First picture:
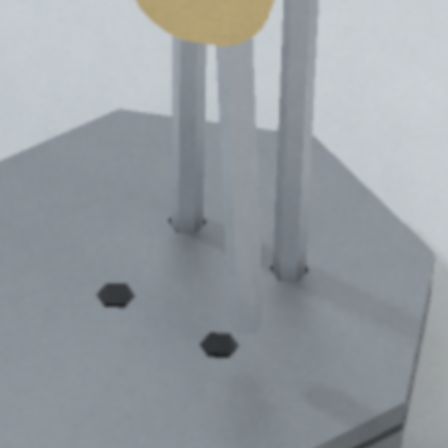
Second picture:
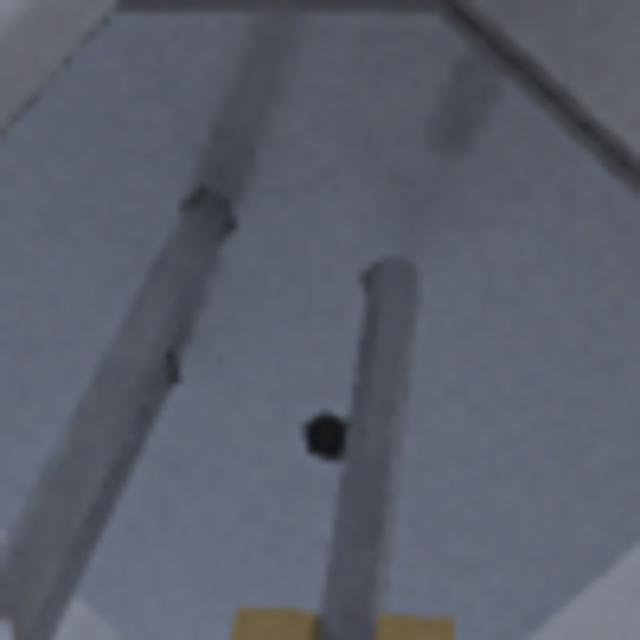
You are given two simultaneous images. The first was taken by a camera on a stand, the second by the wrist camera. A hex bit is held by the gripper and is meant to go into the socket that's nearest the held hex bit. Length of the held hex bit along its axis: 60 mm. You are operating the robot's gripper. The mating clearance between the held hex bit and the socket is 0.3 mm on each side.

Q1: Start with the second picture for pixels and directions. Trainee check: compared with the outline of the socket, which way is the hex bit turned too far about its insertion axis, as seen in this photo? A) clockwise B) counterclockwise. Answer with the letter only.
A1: B
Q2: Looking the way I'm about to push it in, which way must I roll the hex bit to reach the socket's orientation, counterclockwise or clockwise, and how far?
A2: Clockwise, 7°.
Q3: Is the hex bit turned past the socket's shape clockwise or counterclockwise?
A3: counterclockwise
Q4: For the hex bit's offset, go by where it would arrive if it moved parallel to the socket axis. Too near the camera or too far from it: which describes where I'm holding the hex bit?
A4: Too near the camera.
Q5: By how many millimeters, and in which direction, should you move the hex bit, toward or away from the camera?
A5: 3 mm away from the camera
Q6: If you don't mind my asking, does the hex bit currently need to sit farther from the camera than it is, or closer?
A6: farther
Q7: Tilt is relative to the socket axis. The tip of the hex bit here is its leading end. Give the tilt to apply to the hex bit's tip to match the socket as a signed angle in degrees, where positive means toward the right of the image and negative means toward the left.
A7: +5°
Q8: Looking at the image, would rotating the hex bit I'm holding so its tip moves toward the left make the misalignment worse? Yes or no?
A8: Yes
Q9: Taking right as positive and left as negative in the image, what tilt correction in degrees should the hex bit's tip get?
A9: 5°
